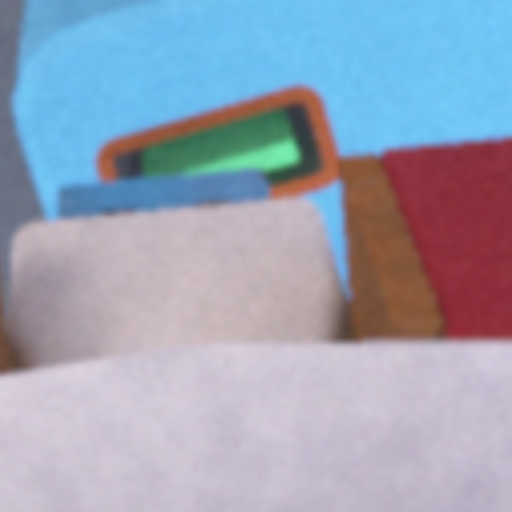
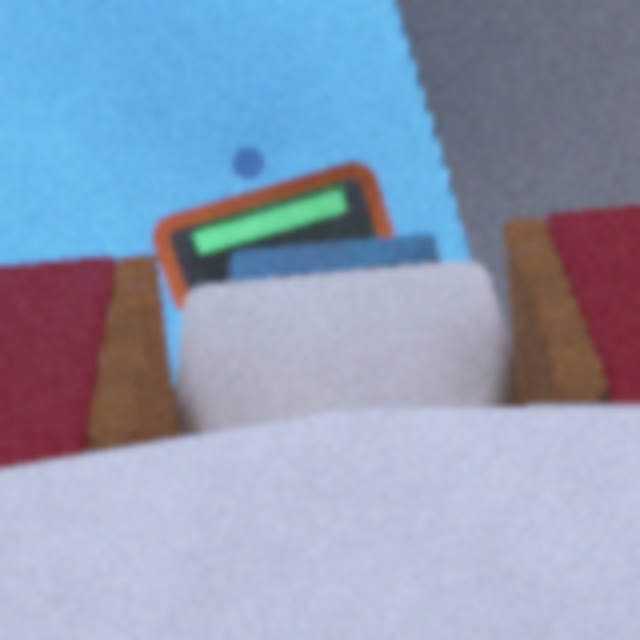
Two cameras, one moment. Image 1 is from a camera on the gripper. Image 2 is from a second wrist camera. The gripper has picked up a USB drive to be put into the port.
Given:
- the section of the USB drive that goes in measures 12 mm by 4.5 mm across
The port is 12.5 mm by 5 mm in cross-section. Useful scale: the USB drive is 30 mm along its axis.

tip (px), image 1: (164, 210)
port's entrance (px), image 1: (218, 163)
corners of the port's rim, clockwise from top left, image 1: (109, 155), (305, 98), (327, 171), (133, 227)
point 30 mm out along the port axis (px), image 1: (256, 379)
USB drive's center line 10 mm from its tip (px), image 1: (172, 279)
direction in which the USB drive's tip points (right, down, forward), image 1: [-0.01, -0.26, 0.96]
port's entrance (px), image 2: (274, 239)
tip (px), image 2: (335, 276)
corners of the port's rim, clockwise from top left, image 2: (166, 231), (358, 174), (381, 247), (190, 303)
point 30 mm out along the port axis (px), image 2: (279, 458)
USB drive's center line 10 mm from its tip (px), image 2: (341, 343)
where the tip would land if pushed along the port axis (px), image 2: (331, 234)
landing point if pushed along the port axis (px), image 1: (160, 168)
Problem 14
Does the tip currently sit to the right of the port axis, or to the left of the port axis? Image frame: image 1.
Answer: left
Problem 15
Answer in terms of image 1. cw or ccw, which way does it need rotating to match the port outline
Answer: ccw
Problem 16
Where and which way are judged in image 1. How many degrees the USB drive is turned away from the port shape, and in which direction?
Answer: 11.6° clockwise
